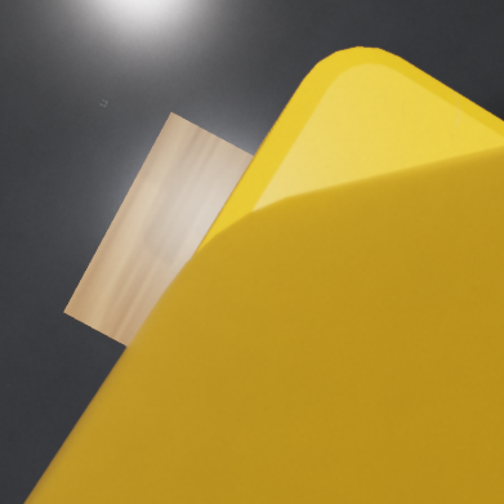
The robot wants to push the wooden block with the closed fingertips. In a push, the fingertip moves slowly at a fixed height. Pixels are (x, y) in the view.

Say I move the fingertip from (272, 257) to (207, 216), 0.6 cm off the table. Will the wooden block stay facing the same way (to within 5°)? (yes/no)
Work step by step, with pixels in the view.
In the view, it goes mostly left.
The center of mass is at (169, 236).
The push's line passes above the center of mass.
Pushing left, above the center of mass, turns it counterclockwise.
Answer: no
